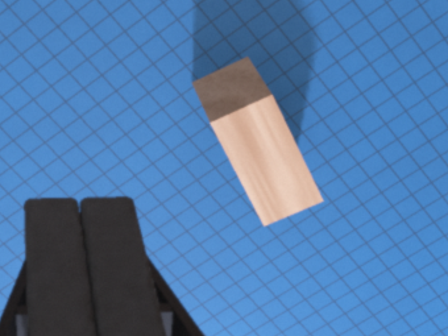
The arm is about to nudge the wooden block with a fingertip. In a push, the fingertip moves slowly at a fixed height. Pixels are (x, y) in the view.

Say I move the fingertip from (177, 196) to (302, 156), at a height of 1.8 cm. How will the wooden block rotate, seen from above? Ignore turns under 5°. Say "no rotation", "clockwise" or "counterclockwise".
counterclockwise

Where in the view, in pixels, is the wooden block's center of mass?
(255, 140)
